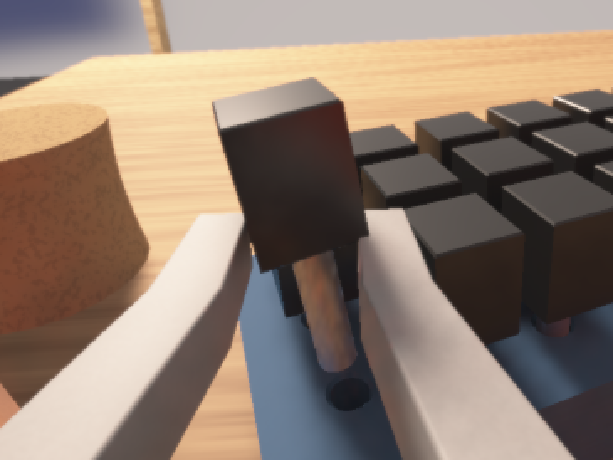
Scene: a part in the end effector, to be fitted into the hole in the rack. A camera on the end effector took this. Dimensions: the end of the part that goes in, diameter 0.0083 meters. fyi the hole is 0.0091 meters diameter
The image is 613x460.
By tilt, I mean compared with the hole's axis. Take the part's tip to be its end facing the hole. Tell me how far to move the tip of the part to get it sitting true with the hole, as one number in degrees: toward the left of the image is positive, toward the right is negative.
6°

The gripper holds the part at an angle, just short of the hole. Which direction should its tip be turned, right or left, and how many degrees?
Left, 6 degrees

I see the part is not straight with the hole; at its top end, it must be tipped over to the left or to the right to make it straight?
It must be tipped to the right.

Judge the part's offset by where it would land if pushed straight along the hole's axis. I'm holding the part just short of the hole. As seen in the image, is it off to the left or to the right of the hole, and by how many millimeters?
To the left, 1.7 mm

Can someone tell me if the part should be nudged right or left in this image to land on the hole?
It should be nudged right.

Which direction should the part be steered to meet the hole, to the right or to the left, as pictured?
It should be steered to the right.
